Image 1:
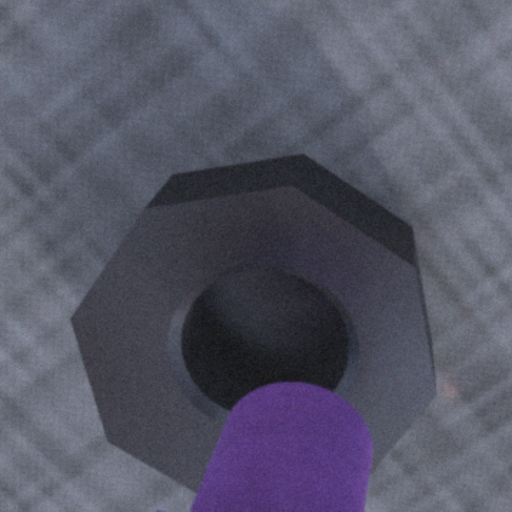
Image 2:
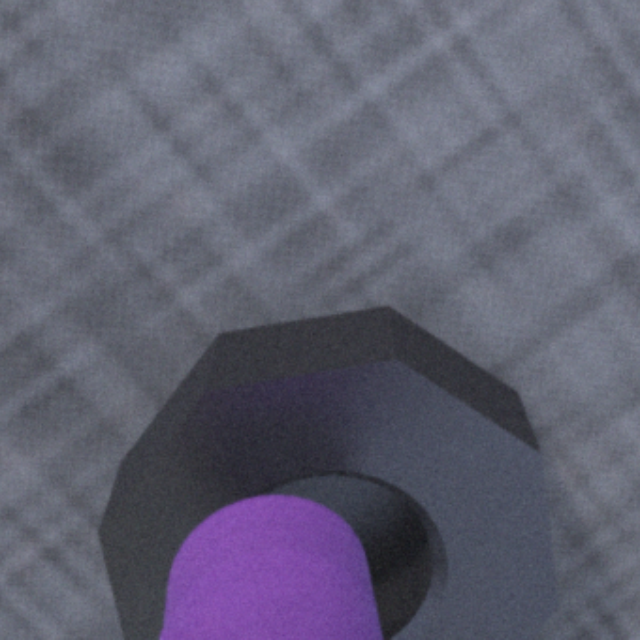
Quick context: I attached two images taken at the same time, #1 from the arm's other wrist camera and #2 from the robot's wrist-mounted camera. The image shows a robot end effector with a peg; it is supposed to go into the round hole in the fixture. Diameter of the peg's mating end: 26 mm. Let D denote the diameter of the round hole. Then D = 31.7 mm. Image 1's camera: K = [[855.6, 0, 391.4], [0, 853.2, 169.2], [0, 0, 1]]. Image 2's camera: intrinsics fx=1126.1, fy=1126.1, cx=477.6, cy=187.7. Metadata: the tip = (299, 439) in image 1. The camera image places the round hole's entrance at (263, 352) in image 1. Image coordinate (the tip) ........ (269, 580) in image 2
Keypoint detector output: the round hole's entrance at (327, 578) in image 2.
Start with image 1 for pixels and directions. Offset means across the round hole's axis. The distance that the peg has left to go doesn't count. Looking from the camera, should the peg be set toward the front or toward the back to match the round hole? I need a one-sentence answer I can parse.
It should be set toward the front.
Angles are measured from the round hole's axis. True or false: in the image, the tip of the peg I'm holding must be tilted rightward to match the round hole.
False
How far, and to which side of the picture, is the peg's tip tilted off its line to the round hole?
2.9° to the right
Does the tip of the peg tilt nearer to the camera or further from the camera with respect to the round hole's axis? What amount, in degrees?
4.5° nearer
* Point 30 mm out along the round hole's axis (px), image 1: (234, 450)
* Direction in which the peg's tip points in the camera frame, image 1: [0.07, -0.35, 0.93]
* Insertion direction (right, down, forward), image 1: [0.00, -0.29, 0.96]
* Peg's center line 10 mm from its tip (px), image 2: (271, 624)
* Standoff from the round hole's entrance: 14 mm
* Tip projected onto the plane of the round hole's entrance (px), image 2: (273, 523)
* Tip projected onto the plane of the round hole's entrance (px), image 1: (306, 397)
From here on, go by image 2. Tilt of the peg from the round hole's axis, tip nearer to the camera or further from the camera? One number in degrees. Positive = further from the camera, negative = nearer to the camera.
3.8
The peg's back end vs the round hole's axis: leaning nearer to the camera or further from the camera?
Nearer
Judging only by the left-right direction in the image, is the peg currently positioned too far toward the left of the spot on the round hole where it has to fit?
Yes
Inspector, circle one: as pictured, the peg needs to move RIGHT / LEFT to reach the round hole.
Right
